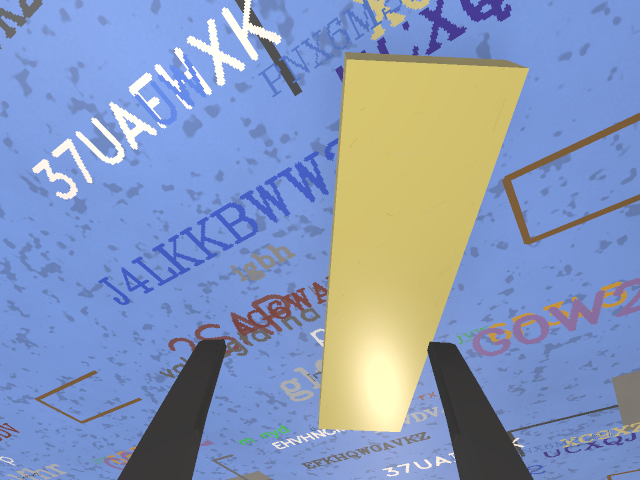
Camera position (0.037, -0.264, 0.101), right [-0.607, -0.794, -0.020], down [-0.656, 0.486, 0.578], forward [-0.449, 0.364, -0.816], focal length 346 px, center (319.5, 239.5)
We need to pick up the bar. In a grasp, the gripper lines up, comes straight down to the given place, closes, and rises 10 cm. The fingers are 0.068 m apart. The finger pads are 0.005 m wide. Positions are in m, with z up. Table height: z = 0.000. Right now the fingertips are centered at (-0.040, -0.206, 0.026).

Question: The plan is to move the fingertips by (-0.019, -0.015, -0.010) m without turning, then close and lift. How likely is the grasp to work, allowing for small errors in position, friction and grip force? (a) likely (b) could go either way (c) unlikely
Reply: c

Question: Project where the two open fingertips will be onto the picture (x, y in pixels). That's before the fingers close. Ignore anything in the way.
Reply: (297, 332) and (482, 335)

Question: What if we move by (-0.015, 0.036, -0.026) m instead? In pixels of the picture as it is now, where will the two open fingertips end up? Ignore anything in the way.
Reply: (208, 344) and (357, 346)
